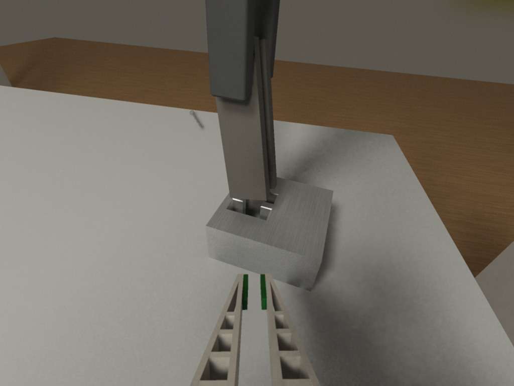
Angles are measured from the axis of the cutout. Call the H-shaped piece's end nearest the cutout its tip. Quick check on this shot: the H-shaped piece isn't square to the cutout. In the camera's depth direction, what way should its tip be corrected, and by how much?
Away from the camera, 13.4°
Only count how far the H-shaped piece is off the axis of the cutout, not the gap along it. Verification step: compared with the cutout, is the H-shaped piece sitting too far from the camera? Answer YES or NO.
NO
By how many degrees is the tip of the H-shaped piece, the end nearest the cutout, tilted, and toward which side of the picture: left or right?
8.7° to the right
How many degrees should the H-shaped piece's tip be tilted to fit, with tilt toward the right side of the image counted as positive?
-8.7°
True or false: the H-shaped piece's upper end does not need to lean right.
false
